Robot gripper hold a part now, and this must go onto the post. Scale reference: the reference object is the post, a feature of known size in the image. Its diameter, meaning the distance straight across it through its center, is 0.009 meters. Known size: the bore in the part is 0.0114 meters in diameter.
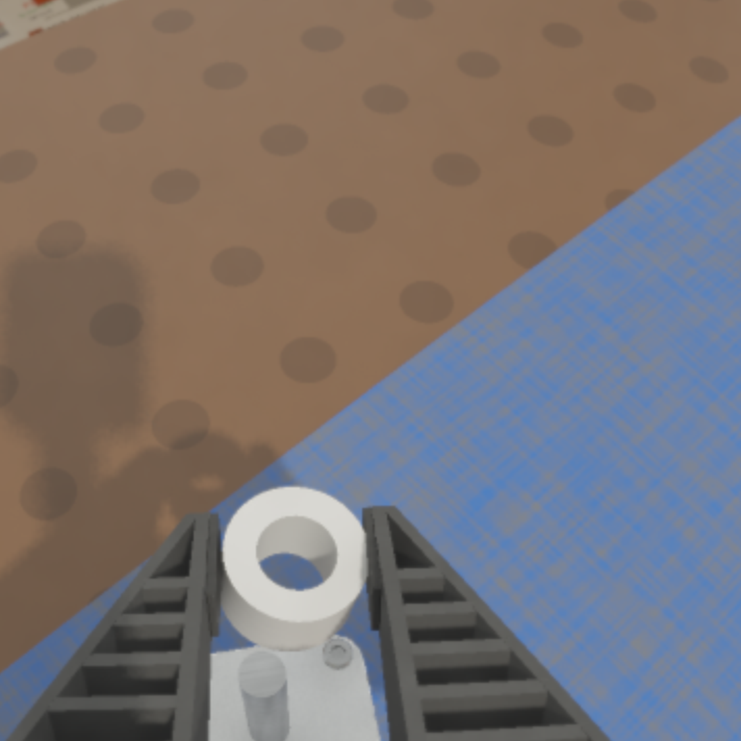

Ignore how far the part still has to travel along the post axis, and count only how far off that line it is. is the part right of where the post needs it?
yes
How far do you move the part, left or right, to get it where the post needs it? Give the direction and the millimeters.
5.3 mm left
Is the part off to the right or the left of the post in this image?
The right
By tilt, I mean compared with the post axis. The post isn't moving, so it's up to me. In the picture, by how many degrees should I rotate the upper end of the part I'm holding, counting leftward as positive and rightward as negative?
8°
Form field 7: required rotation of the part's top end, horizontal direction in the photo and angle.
Left, 8°
